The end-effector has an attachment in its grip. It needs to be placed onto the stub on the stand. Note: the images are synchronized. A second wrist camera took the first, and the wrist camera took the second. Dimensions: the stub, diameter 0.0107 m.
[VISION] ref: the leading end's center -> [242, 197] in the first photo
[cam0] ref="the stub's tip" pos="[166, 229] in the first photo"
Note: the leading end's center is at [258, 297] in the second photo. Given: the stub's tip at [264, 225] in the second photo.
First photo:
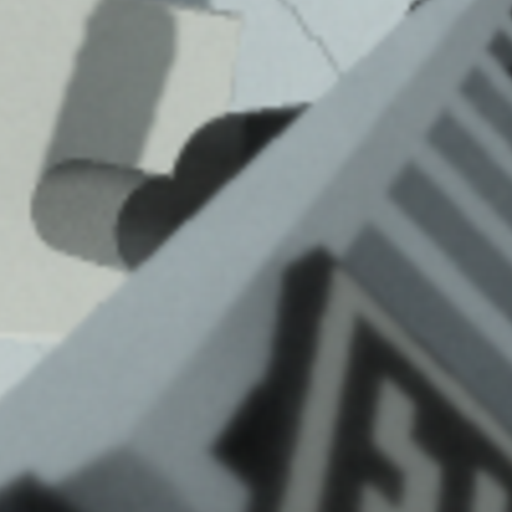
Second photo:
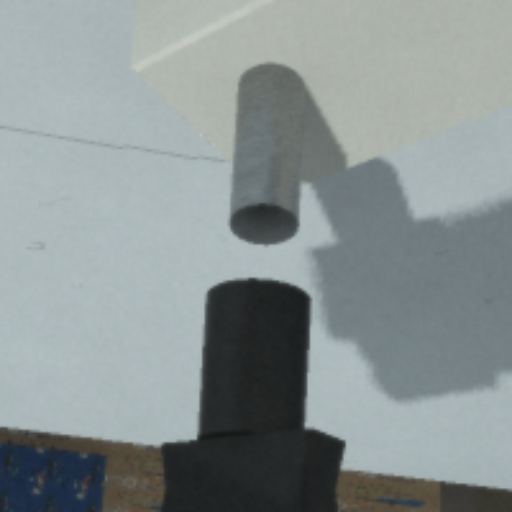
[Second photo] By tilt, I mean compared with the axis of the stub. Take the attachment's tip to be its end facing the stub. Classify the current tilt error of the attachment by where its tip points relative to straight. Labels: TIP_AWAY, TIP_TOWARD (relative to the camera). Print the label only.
TIP_TOWARD
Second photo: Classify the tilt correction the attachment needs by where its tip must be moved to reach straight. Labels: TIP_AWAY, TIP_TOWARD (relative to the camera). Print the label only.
TIP_AWAY
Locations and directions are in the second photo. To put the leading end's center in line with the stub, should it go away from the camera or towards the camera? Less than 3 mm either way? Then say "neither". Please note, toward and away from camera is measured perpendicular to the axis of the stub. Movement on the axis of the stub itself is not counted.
Towards
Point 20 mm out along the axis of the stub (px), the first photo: [253, 251]
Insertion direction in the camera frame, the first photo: [-0.58, -0.03, 0.81]
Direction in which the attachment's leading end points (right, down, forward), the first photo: [-0.67, 0.09, 0.73]
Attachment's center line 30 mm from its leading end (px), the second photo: [248, 487]
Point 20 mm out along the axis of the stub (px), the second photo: [257, 345]
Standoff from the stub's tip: 9 mm
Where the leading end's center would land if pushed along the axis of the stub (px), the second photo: [261, 245]
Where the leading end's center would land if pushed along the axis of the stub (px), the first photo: [204, 189]
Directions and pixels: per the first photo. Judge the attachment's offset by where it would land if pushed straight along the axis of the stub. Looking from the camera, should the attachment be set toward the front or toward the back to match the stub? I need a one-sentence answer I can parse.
It should be set toward the front.
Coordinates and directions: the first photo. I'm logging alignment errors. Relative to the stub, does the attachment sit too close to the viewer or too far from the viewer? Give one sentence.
It sits too far from the viewer.
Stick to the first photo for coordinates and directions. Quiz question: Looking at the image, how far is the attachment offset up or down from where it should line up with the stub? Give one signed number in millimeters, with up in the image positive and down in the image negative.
+5 mm
